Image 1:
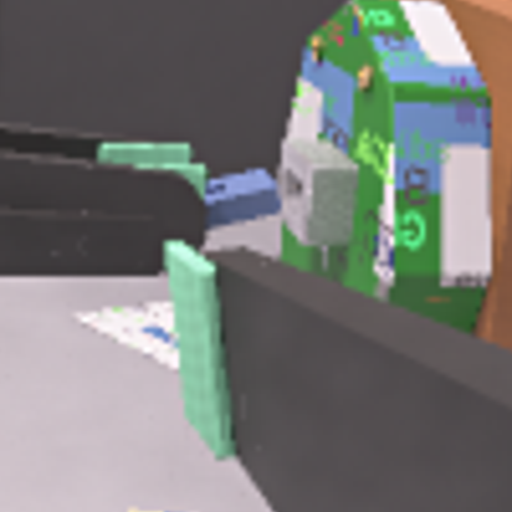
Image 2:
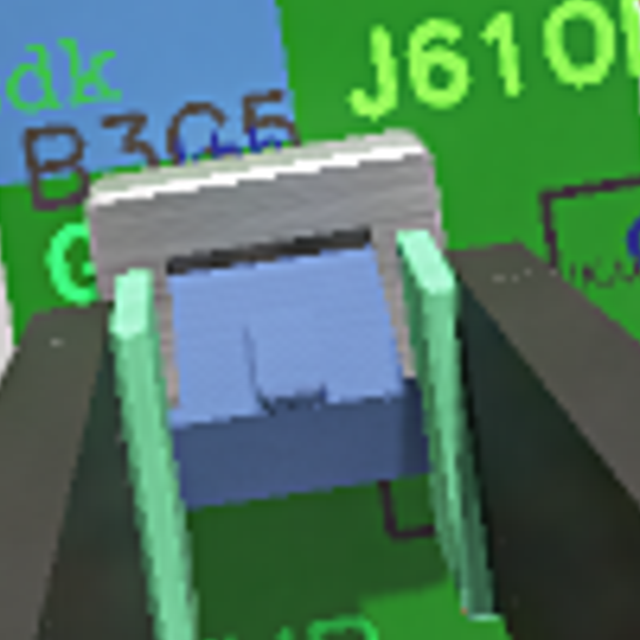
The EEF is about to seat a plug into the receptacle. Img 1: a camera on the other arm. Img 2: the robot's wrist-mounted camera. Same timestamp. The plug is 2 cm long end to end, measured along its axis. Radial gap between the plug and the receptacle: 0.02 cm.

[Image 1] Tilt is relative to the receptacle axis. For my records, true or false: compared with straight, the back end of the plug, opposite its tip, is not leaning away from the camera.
False
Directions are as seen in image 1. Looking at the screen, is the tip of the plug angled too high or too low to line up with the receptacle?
Too high
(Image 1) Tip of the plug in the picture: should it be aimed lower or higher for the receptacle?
lower
